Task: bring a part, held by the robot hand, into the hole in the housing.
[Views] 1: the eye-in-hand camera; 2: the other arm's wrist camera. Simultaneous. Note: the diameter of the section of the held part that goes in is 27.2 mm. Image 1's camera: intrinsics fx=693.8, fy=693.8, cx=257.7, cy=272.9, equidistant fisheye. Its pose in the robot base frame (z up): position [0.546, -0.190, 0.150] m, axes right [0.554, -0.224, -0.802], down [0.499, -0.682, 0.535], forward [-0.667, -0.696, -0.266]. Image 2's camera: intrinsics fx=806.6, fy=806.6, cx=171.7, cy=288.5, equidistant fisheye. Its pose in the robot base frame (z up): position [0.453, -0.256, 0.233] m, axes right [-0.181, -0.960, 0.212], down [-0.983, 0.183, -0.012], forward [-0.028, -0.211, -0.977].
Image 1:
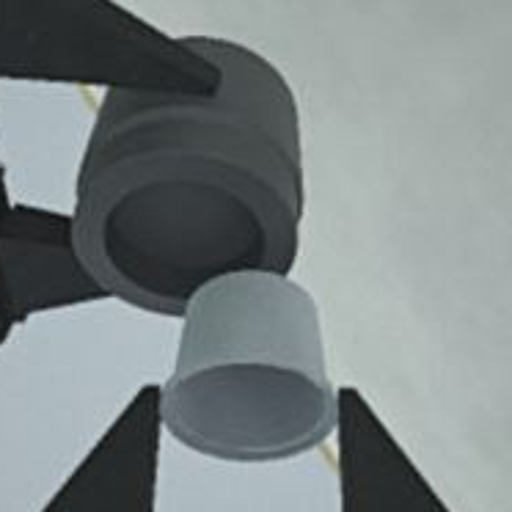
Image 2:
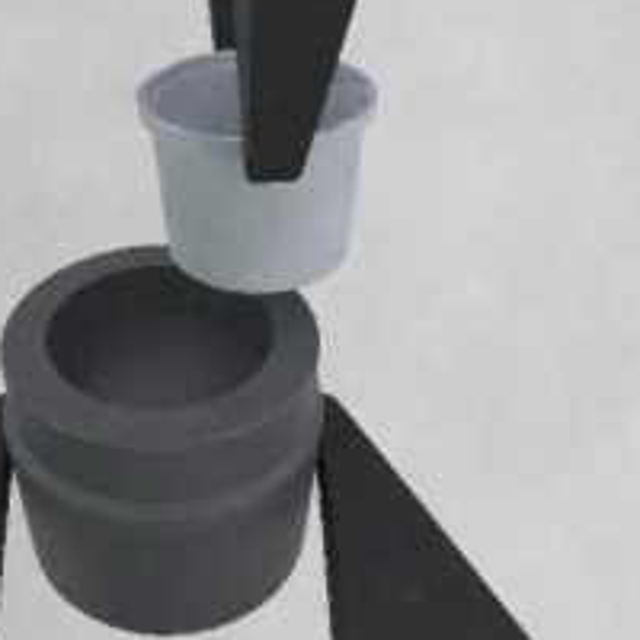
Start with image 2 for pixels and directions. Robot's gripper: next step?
Tilt the part's rear end 2° right, pivoting on its leading end. Move the part 14.3 mm left and 14.8 mm to the near side. Then push it straight in.
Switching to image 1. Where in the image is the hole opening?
(183, 244)
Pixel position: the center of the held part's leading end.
(252, 319)
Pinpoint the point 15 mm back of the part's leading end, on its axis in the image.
(250, 377)
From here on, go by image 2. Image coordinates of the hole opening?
(159, 329)
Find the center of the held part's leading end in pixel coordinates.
(259, 238)
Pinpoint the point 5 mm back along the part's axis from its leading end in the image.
(258, 209)
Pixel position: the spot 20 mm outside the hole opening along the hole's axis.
(153, 203)
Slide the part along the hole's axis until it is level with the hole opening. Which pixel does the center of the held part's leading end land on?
(258, 269)
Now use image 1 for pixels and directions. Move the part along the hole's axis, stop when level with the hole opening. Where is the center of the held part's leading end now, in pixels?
(252, 299)
